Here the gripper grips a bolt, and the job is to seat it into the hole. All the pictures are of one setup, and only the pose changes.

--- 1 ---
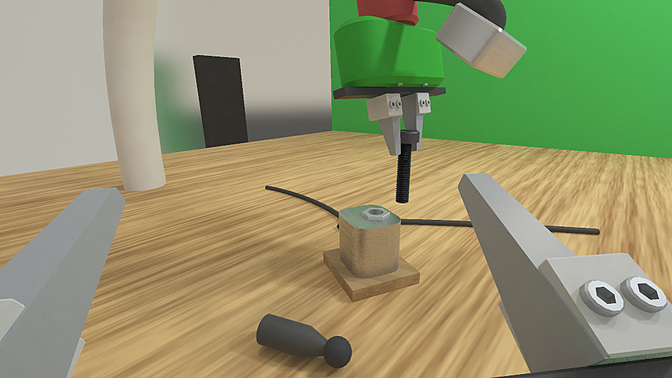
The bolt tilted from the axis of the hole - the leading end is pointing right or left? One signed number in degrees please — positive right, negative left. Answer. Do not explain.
-0.5
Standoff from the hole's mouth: 1 mm

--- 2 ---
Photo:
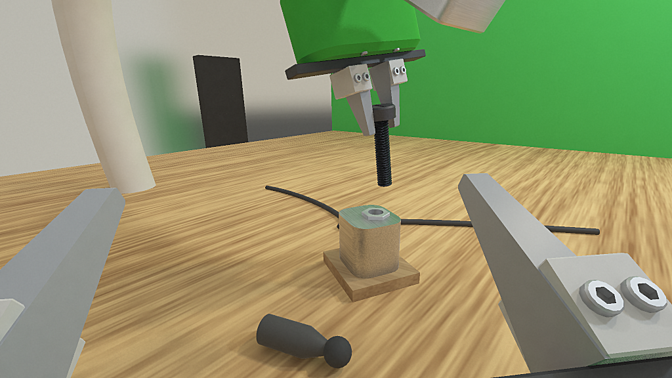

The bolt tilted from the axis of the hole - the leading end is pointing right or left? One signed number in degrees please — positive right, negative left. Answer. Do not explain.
5.0
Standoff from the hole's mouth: 23 mm

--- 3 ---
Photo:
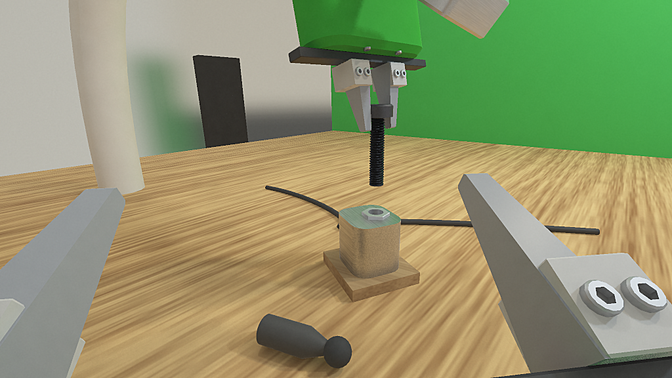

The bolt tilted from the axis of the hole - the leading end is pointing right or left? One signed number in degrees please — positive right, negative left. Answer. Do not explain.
0.0
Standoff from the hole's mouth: 23 mm

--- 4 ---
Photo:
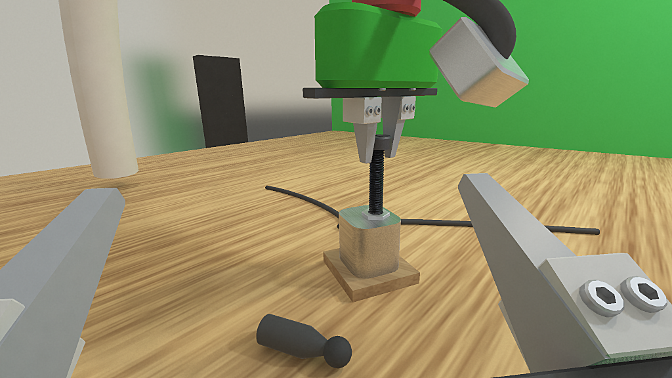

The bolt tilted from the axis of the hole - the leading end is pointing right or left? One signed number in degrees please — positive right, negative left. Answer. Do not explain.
0.1
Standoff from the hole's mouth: 0 mm

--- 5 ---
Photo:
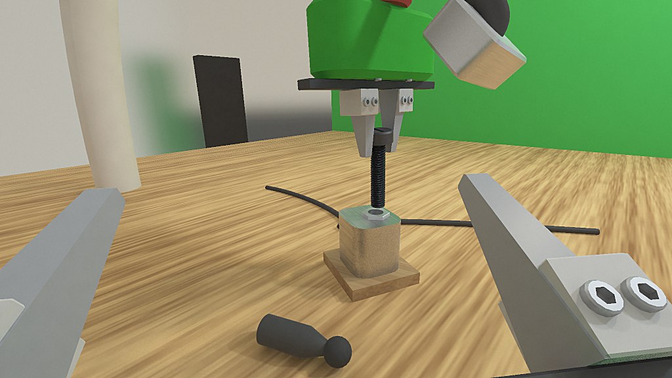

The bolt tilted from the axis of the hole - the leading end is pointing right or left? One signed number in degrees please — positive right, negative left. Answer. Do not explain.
1.0
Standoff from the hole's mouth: 5 mm

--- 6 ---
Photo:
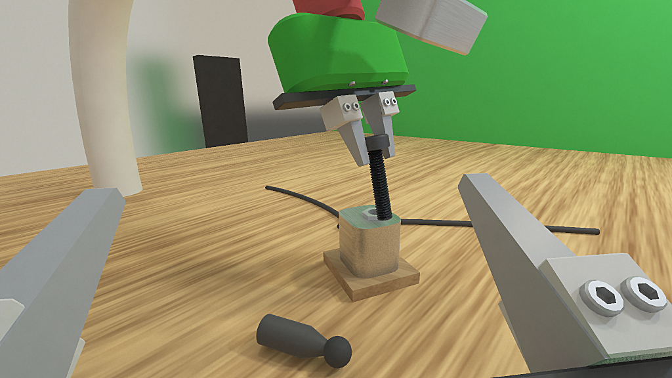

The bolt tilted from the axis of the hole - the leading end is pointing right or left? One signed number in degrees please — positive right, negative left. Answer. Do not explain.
9.6
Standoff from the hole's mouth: 3 mm
